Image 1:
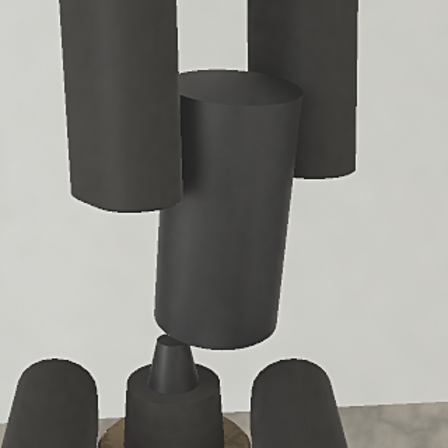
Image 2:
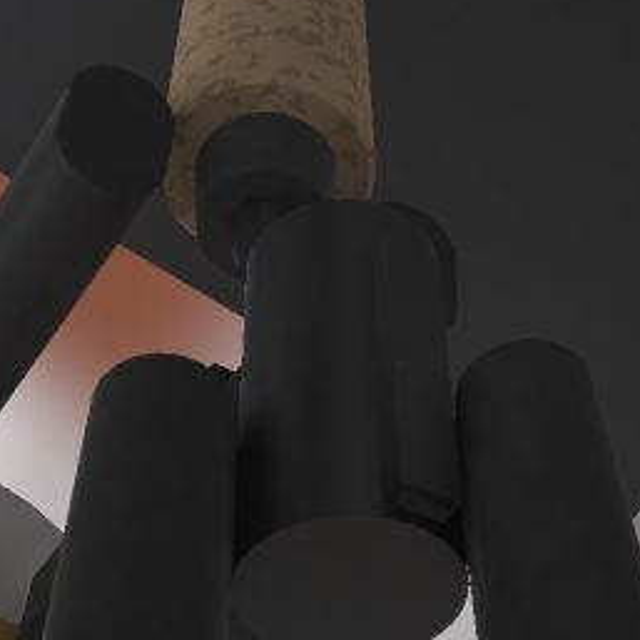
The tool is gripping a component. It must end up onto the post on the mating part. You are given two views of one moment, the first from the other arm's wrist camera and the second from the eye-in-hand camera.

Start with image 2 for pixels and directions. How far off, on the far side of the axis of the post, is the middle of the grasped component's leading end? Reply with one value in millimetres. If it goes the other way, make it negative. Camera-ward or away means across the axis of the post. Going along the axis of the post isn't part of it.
-1
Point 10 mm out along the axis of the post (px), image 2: (259, 333)
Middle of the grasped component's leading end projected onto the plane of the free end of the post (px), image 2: (342, 261)
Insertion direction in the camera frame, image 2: [-0.03, -0.46, 0.89]
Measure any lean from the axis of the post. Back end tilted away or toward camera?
away
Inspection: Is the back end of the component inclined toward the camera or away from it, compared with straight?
The back end is inclined 8° away from the camera.
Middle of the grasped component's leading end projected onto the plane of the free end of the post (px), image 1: (215, 326)
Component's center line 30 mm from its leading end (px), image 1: (230, 124)
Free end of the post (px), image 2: (262, 267)
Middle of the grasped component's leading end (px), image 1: (215, 318)
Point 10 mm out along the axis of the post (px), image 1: (171, 274)
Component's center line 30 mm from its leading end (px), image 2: (348, 532)
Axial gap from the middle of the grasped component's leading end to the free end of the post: 1 mm
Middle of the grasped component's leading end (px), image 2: (342, 269)
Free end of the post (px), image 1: (172, 339)
